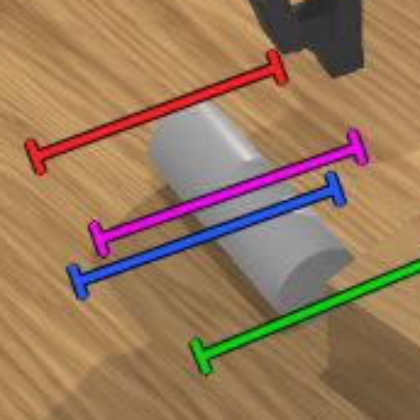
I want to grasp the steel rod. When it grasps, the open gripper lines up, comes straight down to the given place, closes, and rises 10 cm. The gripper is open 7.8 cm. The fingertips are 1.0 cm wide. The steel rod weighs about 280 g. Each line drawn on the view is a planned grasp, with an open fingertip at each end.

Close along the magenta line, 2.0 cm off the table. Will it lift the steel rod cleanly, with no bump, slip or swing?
No
